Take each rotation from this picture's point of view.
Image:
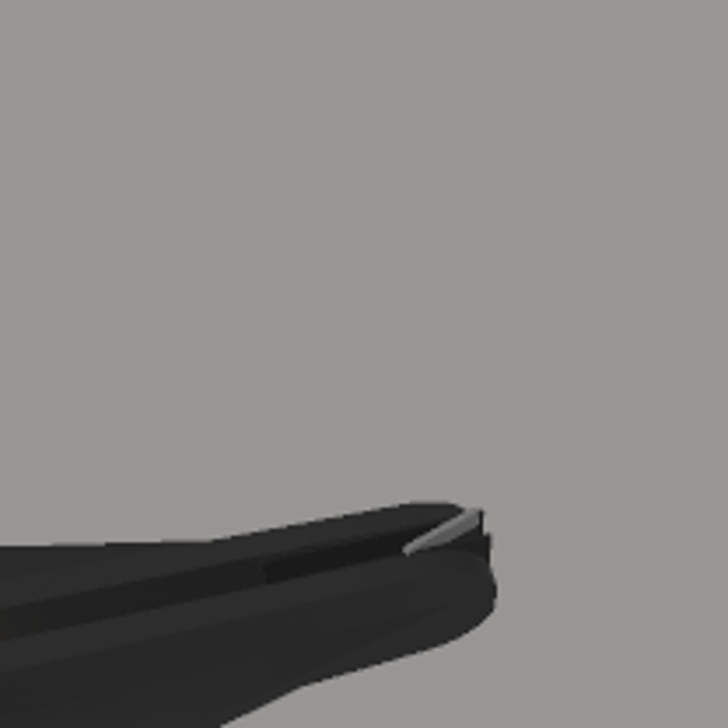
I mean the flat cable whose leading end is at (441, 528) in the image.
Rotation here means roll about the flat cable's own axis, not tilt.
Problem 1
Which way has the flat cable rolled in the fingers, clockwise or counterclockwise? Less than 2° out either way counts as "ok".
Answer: counterclockwise
